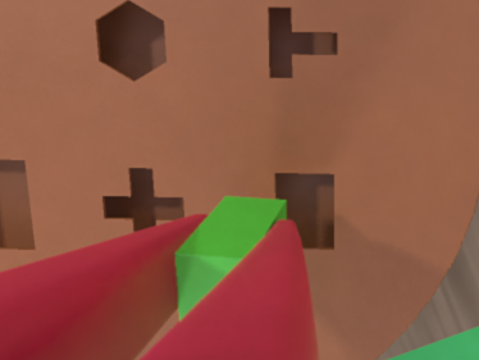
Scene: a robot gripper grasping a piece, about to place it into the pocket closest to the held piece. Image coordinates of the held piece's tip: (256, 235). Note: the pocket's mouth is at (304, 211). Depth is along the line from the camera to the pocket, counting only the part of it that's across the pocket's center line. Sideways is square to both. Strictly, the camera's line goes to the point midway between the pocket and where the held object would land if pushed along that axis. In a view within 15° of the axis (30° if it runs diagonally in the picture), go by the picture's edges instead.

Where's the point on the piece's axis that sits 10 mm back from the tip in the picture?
(247, 250)

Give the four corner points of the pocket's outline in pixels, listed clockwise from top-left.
(274, 172), (334, 173), (334, 249), (276, 248)

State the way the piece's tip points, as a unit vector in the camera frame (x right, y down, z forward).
[0.09, -0.34, 0.94]

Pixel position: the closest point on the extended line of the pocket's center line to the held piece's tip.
(297, 227)

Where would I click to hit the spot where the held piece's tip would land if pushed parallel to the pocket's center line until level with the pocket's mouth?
(267, 219)

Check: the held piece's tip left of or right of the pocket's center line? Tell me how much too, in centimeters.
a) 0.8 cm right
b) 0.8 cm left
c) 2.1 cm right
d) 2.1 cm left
b

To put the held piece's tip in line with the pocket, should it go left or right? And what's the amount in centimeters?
0.8 cm right

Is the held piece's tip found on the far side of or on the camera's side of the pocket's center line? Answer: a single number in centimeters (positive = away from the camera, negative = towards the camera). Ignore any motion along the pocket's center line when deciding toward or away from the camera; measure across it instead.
0.8

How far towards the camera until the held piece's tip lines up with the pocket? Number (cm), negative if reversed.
0.8

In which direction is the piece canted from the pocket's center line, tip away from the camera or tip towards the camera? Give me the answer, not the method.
towards

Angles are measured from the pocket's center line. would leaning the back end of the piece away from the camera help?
no
